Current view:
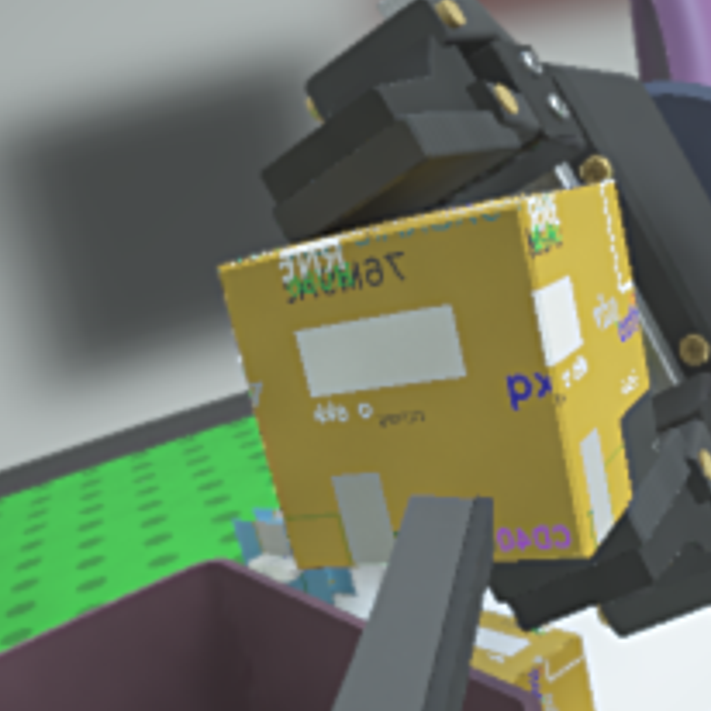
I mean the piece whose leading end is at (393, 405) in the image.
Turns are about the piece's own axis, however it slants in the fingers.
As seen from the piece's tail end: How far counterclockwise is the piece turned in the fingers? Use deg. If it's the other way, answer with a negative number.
19
